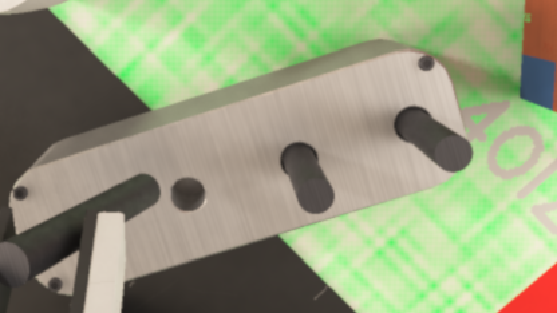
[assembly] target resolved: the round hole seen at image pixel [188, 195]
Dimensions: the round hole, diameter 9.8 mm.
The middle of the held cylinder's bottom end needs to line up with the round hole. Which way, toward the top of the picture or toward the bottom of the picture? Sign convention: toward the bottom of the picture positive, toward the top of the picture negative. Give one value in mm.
8.8

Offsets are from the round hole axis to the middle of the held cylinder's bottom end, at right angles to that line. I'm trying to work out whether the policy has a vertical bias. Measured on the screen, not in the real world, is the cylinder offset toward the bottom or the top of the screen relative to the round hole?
Top

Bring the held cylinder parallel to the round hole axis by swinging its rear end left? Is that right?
no

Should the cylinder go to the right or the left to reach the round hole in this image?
The right

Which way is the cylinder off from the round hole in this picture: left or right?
left

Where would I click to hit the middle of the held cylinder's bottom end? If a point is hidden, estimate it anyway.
[144, 190]

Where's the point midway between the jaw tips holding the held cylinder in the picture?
[52, 232]

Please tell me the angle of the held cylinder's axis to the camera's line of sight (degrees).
30

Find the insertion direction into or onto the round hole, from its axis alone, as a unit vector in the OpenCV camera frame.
[0.05, -0.18, 0.98]

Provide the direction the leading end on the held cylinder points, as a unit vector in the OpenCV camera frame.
[0.40, -0.17, 0.90]

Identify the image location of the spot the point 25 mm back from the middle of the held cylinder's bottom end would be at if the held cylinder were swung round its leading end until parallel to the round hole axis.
[134, 221]

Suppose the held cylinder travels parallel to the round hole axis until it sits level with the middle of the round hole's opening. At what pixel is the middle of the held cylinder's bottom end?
[153, 163]

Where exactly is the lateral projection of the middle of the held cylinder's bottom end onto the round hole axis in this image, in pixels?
[184, 226]

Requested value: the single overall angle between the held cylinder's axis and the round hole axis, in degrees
21
